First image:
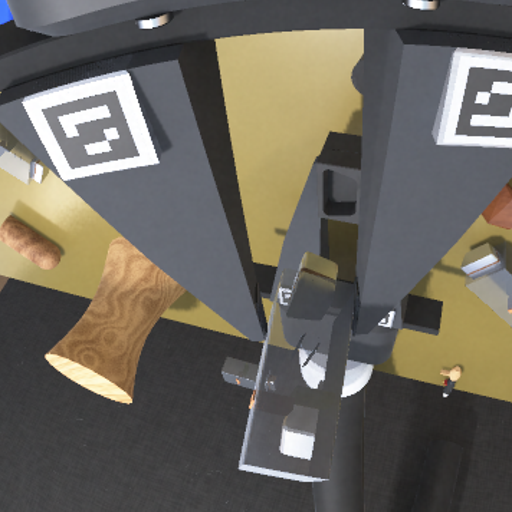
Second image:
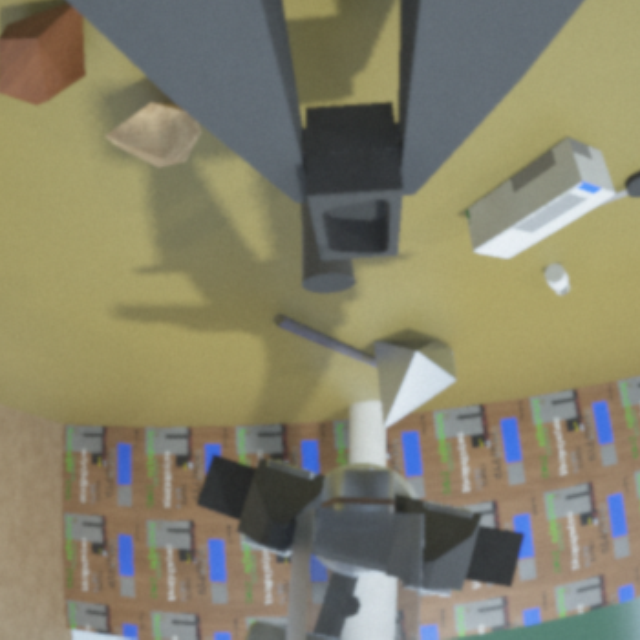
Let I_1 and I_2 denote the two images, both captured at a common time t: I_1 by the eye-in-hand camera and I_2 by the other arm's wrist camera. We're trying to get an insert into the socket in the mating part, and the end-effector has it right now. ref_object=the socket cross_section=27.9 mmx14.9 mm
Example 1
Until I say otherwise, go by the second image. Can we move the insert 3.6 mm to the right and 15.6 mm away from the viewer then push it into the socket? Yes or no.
No. That move goes the wrong way. Tilt the insert's rear end 6° to the right and 6° away from the viewer, pivoting on its tip. Twist it 15° anticlockwise, as seen from its rear end. Move the insert 3.6 mm to the right and 15.6 mm toward the viewer. Then push it straight in.

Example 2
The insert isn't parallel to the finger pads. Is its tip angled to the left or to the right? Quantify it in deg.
13° left

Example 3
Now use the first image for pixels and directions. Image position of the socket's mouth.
[339, 195]

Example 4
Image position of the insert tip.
[315, 272]

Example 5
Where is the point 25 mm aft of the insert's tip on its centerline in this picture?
[302, 342]

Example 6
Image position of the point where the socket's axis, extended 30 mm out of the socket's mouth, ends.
[322, 246]

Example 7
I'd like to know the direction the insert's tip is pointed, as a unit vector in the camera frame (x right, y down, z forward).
[0.17, -0.91, 0.37]

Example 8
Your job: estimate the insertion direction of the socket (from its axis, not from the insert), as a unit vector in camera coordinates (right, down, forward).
[0.27, -0.85, 0.46]

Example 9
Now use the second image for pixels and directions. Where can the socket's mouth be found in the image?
[357, 230]

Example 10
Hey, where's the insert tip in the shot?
[355, 475]

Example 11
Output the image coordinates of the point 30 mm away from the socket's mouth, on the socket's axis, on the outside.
[365, 357]

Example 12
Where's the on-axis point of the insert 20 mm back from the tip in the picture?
[351, 561]

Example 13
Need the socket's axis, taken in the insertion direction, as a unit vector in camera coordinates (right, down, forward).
[-0.05, -0.87, 0.49]

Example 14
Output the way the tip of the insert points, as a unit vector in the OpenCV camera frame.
[0.05, -0.81, 0.58]

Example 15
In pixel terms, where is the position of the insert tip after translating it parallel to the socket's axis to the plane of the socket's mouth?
[343, 258]

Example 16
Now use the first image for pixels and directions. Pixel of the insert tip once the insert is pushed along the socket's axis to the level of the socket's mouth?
[349, 169]

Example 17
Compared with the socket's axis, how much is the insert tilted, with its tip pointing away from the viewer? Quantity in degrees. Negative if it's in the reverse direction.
-5

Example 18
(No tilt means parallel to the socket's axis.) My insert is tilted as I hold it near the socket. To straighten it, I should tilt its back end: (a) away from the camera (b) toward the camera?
b
